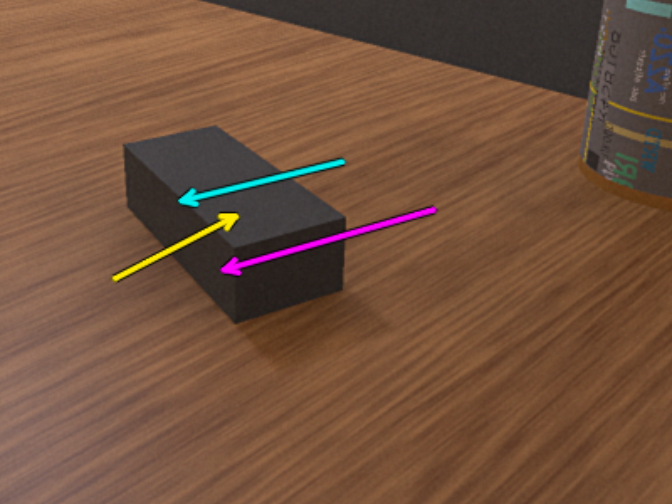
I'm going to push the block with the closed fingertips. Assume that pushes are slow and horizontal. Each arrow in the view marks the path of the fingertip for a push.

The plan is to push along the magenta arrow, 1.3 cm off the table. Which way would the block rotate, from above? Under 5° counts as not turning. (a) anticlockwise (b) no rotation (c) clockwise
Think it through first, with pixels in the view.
The push goes from (433, 209) to (224, 269).
In the view, it goes mostly left.
The center of mass is at (224, 211).
The push's line passes below the center of mass.
Pushing left, below the center of mass, turns it clockwise.
Answer: c
